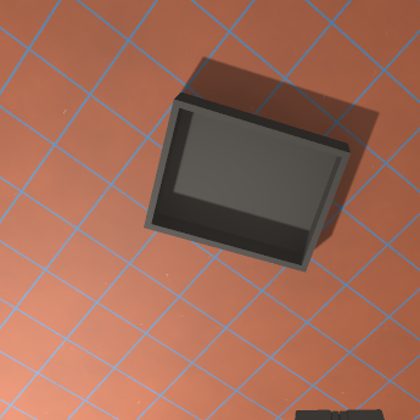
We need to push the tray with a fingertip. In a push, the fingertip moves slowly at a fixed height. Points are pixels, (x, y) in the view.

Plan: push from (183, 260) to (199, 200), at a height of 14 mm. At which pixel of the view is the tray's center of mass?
(246, 183)

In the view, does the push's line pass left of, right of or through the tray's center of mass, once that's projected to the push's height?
Left of it

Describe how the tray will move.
It slides, and turns clockwise by about 15° (seen from above).
